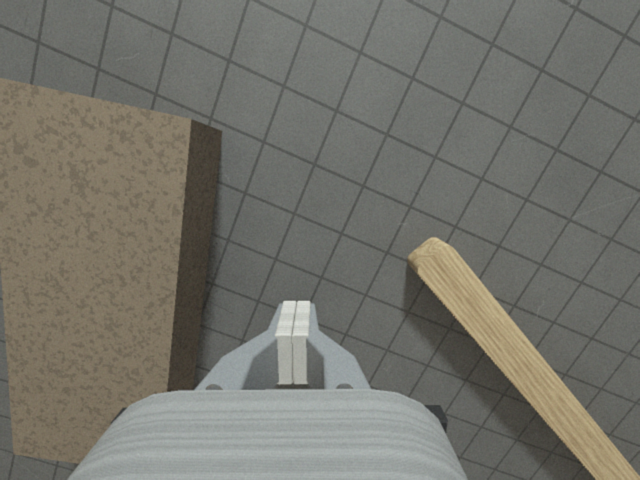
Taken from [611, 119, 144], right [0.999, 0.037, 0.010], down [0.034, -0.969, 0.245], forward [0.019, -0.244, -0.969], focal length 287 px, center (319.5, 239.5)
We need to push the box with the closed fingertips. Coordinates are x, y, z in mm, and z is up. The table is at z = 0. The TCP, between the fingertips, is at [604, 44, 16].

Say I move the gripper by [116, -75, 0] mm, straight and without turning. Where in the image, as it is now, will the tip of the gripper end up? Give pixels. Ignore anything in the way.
[498, 446]

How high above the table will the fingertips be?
16 mm

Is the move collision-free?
Yes
